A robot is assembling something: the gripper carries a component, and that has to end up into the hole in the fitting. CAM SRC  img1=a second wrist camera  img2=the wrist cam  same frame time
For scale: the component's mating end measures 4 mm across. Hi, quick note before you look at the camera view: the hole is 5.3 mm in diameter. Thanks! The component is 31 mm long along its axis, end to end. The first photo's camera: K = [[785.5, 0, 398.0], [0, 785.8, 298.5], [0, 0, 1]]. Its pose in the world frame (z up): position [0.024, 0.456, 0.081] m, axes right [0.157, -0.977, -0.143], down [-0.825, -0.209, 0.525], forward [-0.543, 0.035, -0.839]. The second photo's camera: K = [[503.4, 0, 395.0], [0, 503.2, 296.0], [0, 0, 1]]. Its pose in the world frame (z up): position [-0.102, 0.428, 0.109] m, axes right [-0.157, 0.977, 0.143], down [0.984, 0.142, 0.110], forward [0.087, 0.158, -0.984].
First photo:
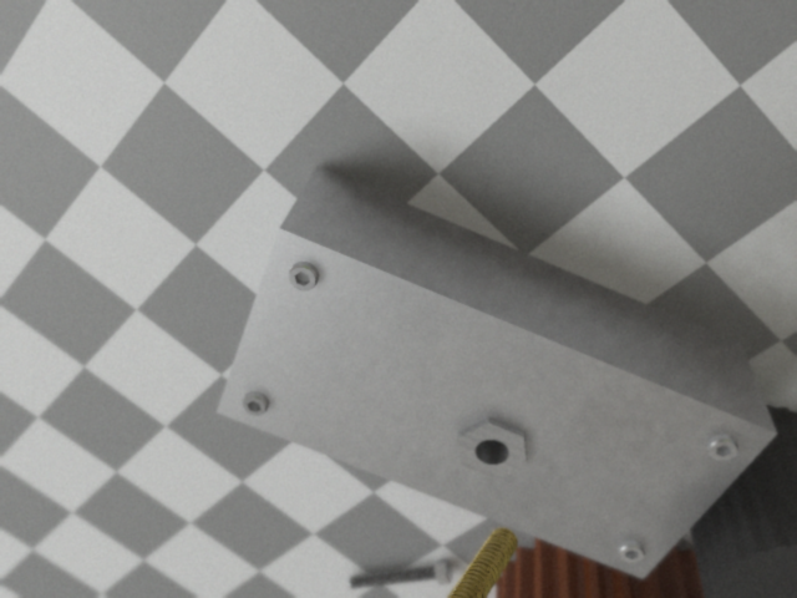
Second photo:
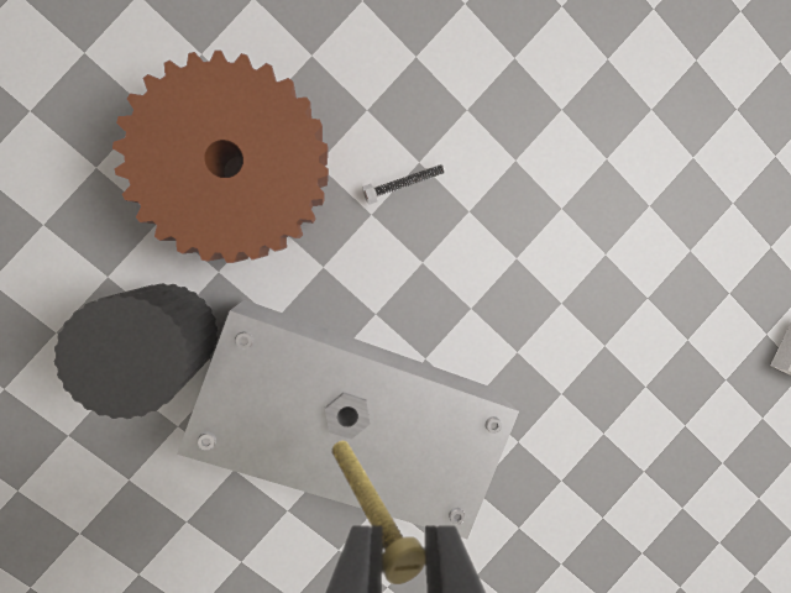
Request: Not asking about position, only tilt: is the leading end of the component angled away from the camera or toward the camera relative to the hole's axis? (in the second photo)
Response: toward
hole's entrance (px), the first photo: [492, 452]

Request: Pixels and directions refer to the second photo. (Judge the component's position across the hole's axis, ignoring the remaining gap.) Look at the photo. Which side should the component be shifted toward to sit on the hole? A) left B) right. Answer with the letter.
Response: B

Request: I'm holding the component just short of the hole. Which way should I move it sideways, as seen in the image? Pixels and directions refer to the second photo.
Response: Right.
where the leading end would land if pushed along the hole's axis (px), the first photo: [508, 451]
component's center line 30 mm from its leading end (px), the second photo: [403, 560]
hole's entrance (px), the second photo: [347, 416]
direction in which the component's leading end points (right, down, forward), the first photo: [0.44, -0.22, 0.87]
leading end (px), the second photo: [340, 447]
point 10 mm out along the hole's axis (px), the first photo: [489, 499]
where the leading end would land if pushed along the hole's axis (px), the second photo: [337, 419]
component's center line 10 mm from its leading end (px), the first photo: [479, 578]
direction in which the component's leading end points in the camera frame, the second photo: [-0.44, -0.37, 0.82]
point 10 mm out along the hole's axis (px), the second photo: [349, 431]

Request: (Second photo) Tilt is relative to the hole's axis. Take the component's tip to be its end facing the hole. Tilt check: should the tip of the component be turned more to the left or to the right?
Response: right
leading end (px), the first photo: [505, 539]
